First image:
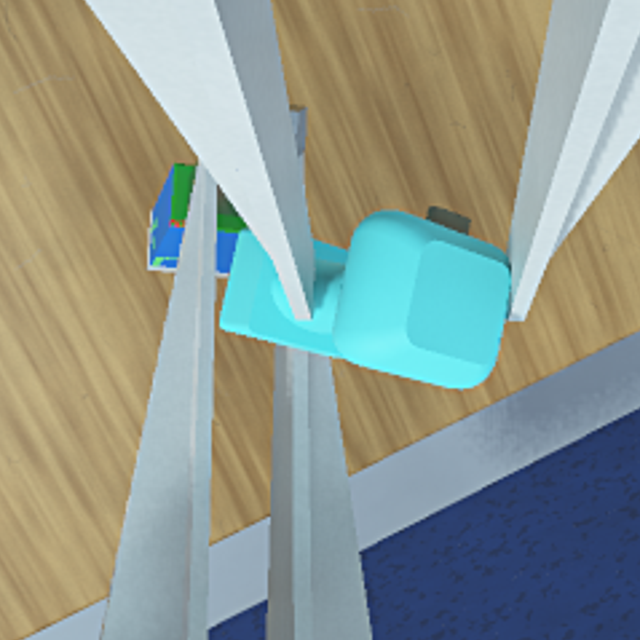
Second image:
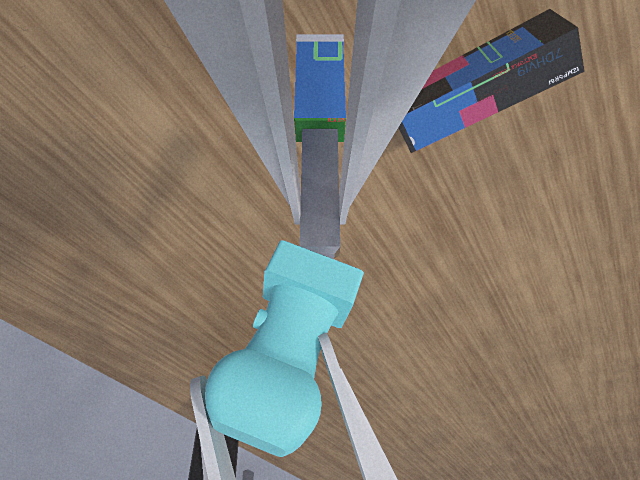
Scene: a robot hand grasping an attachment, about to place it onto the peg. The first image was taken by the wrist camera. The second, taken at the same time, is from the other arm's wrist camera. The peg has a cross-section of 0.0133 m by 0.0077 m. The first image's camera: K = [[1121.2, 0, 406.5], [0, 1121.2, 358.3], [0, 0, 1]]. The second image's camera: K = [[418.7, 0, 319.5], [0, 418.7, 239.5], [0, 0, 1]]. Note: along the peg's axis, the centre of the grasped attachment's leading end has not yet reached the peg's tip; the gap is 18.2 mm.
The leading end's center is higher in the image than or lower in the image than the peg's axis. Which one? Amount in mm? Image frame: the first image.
lower, 33.2 mm
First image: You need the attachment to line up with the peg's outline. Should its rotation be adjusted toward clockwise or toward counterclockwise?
It should be adjusted toward counterclockwise.
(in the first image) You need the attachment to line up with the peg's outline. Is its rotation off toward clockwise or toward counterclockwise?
It's off toward clockwise.
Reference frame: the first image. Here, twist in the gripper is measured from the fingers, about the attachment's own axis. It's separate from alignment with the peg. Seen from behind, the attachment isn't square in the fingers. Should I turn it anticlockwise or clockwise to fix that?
anticlockwise
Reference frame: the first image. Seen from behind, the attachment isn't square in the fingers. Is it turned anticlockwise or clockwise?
clockwise
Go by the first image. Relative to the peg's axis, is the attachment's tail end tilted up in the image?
no
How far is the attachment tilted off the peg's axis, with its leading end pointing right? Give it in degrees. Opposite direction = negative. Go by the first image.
-19
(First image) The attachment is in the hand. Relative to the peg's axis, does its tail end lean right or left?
right
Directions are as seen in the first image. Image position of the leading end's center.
(288,294)
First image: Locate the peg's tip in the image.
(270,119)
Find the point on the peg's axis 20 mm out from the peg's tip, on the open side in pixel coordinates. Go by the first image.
(297,76)
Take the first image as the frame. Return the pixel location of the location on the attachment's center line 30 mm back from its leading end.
(410,301)
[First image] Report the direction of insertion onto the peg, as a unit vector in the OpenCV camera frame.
[-0.32, 0.12, 0.94]
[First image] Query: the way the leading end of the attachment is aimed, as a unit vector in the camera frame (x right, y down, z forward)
[-0.60, -0.07, 0.79]
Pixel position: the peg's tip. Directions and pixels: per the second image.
(319,256)
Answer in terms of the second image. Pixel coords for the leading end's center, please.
(317,270)
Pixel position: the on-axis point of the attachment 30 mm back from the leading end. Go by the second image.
(268,389)
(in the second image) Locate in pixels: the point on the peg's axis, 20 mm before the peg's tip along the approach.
(319,315)
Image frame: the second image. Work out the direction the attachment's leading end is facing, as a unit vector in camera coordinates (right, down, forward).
[0.33, -0.76, 0.56]
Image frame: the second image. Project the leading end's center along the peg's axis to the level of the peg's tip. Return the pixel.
(317,205)
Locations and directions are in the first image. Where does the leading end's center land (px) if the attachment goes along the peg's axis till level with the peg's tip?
(263,313)
